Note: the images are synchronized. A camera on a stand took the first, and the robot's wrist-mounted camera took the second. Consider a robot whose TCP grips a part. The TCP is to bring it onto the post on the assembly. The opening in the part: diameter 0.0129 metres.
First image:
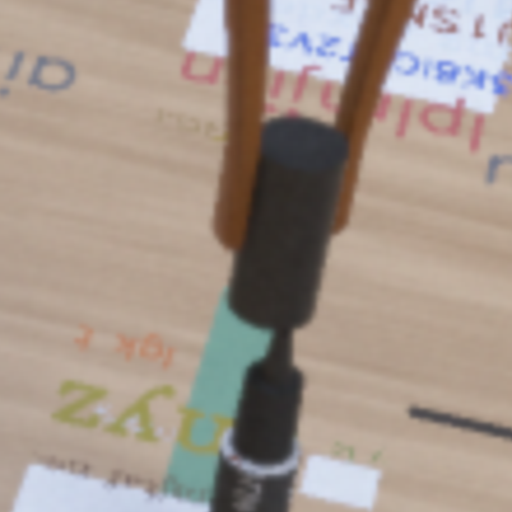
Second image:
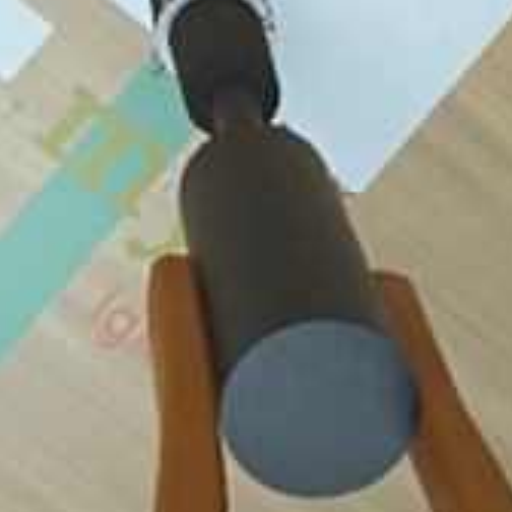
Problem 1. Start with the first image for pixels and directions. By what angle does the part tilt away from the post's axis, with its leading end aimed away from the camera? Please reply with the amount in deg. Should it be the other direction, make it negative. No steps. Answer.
2
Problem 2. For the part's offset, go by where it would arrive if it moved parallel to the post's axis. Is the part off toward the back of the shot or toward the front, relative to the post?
Toward the back
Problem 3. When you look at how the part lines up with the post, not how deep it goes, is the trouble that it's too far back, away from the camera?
Yes
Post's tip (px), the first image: [284, 329]
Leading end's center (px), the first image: [270, 304]
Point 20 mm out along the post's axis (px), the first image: [303, 229]
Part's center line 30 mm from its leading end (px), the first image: [299, 154]
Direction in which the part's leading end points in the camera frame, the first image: [-0.12, 0.76, 0.64]
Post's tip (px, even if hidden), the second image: [245, 143]
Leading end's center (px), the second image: [254, 192]
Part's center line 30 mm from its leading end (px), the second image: [315, 391]
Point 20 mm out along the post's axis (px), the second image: [276, 260]
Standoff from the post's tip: 0.002 m
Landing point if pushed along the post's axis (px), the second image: [251, 180]
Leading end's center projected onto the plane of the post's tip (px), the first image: [268, 316]
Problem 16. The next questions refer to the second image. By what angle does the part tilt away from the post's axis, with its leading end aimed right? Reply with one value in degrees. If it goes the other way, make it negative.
-1
